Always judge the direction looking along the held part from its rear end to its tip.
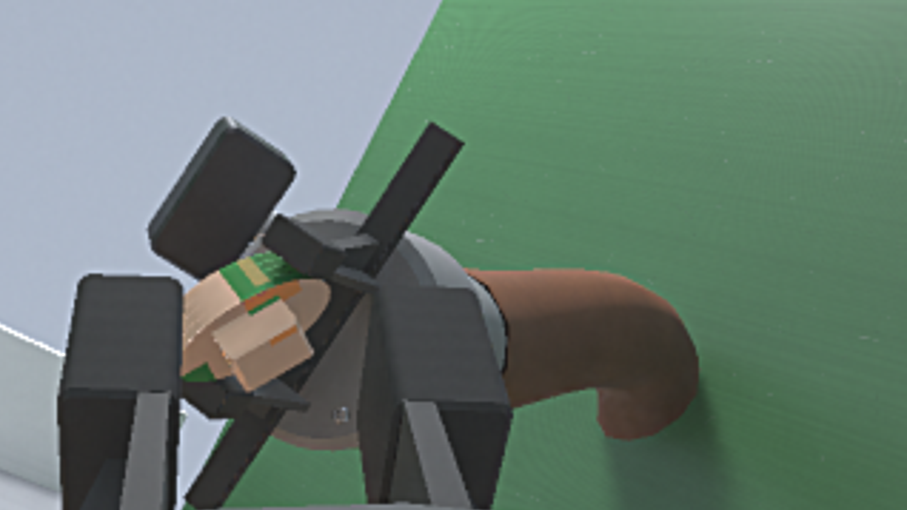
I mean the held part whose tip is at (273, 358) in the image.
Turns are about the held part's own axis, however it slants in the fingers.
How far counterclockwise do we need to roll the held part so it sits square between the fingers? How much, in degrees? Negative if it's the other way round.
-30.4
